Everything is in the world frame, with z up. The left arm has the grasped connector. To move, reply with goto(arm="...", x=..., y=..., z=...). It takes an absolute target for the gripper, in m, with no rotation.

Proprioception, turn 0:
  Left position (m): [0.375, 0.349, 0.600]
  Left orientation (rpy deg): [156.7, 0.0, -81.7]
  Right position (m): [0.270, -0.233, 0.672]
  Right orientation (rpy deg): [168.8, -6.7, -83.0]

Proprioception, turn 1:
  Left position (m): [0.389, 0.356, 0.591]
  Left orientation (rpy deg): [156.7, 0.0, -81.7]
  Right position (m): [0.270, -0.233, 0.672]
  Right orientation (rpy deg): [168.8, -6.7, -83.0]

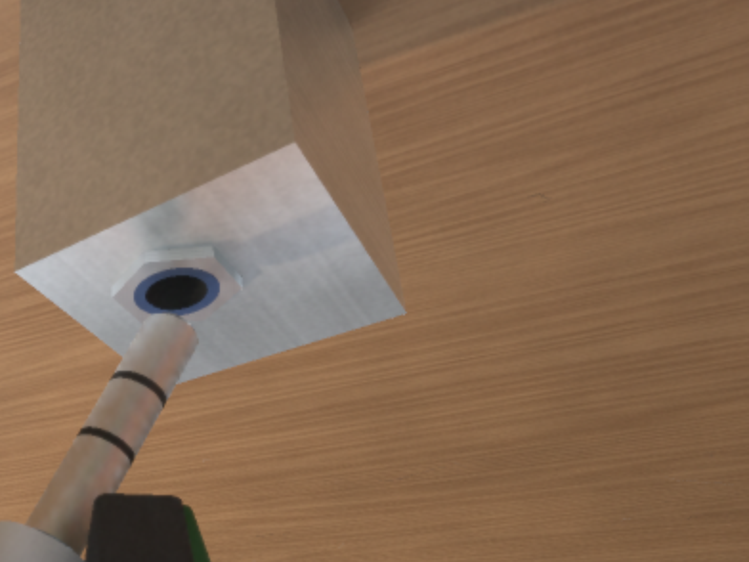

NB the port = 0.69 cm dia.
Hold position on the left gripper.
goto(arm="left", x=0.389, y=0.356, z=0.591)

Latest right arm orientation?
[168.8, -6.7, -83.0]

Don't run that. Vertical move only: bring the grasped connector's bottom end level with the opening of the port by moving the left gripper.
goto(arm="left", x=0.389, y=0.356, z=0.586)
